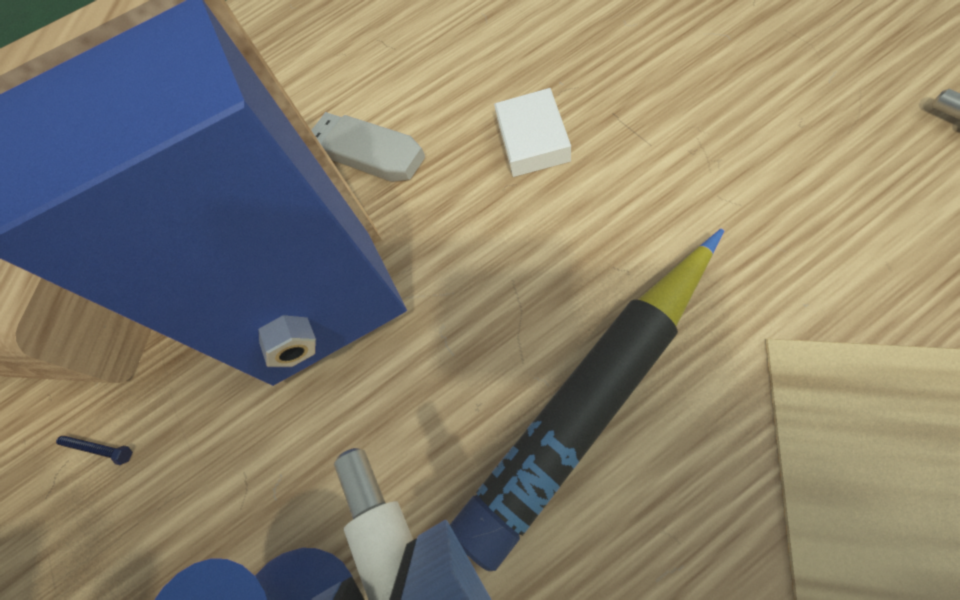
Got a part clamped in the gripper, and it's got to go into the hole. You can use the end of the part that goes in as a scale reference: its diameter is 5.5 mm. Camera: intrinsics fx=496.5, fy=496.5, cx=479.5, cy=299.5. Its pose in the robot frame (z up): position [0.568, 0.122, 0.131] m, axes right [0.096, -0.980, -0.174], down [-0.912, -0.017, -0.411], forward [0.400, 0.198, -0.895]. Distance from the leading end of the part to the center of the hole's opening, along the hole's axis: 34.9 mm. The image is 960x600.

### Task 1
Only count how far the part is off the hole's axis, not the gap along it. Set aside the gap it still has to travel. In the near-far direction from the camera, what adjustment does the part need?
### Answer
Move it farther from the camera.
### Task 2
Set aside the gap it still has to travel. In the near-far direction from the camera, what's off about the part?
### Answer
It's too near the camera.
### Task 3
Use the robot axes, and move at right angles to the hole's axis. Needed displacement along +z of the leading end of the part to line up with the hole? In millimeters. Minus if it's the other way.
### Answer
-20.0
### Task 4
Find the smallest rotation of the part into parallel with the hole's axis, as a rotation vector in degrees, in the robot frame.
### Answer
[0, 0, 0]
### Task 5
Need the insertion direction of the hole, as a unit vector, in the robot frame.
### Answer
[0.83, 0.55, 0.00]
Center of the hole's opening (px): [291, 353]
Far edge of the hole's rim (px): [294, 359]
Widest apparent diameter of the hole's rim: 27 px
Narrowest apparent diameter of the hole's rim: 12 px
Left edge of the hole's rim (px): [279, 358]
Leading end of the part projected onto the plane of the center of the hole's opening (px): [288, 296]
